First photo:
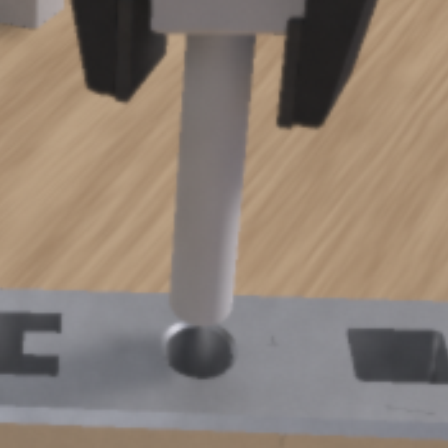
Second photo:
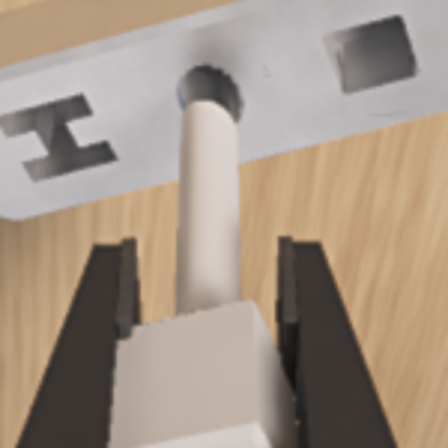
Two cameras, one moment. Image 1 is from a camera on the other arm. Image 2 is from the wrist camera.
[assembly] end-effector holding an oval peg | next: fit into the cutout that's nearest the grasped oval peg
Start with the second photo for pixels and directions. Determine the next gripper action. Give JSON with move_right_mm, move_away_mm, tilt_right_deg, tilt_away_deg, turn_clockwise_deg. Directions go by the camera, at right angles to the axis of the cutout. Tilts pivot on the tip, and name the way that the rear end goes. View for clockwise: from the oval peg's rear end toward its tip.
{"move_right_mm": 0.3, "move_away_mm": -0.1, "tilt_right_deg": 0, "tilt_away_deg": 0, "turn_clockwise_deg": 0}
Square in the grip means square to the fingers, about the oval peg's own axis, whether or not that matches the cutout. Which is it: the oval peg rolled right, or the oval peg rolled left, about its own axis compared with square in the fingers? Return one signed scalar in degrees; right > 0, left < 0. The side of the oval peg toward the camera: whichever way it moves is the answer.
-18
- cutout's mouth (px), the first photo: [199, 348]
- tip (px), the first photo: [200, 301]
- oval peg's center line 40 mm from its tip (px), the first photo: [221, 24]
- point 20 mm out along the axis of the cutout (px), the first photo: [208, 222]
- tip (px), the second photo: [209, 130]
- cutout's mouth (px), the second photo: [210, 98]
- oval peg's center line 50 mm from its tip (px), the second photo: [208, 406]
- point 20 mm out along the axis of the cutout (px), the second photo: [210, 185]
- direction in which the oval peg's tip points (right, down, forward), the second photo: [-0.02, -0.58, 0.82]
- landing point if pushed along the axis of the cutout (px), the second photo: [209, 98]
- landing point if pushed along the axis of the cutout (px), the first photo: [196, 348]
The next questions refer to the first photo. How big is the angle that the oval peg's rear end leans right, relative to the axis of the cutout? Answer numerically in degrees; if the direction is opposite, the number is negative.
0
